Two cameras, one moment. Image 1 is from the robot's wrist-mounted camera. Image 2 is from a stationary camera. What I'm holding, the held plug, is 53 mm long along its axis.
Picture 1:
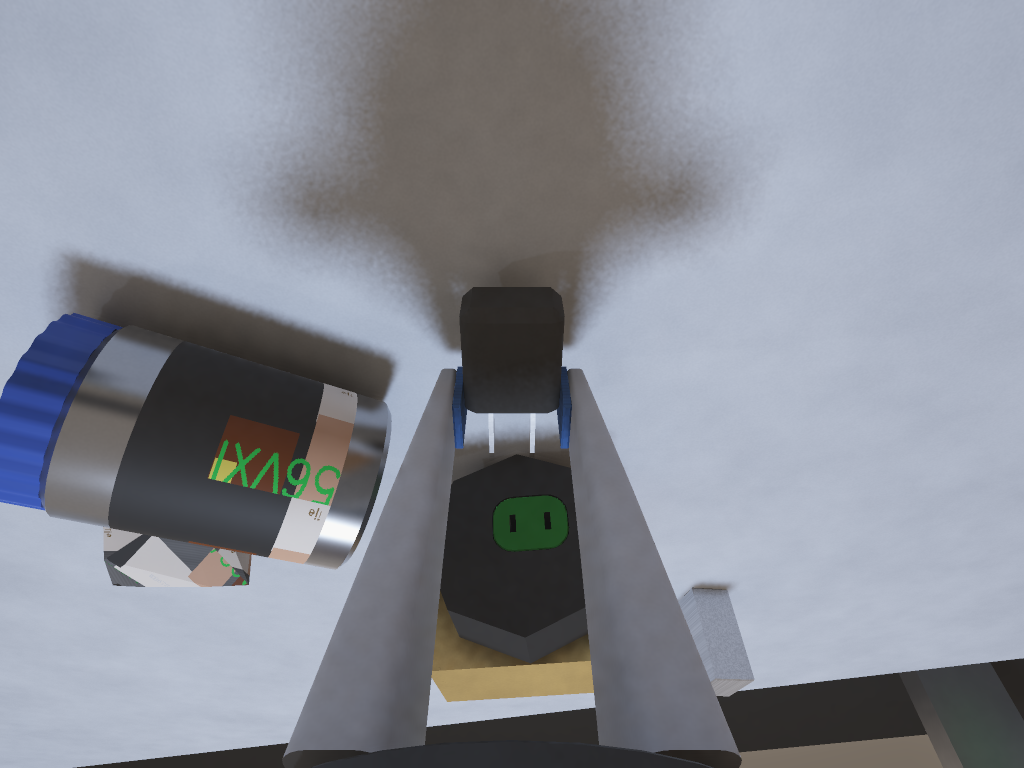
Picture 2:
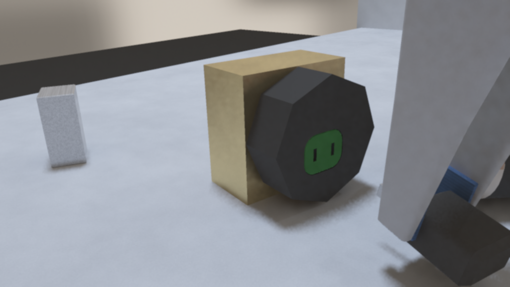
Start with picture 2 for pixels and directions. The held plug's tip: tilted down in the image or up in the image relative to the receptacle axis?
up
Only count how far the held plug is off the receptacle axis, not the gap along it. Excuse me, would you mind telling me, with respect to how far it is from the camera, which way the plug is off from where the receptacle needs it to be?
Too far from the camera
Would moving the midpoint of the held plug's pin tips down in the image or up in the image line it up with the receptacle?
up
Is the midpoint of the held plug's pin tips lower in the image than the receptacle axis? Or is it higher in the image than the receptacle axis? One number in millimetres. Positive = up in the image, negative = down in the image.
-2.7
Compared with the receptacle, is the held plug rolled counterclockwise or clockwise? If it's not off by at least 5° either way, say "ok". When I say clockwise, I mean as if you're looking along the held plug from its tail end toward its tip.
ok
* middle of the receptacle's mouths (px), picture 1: [530, 521]
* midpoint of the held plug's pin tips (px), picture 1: [511, 447]
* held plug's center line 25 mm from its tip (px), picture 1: [511, 383]
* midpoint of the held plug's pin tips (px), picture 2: [388, 185]
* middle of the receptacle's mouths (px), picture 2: [324, 152]
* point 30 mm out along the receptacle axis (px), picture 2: [369, 171]
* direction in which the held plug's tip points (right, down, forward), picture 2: [-0.50, -0.48, 0.72]
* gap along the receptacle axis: 39.2 mm
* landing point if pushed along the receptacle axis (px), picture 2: [327, 159]
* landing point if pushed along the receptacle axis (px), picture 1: [521, 510]
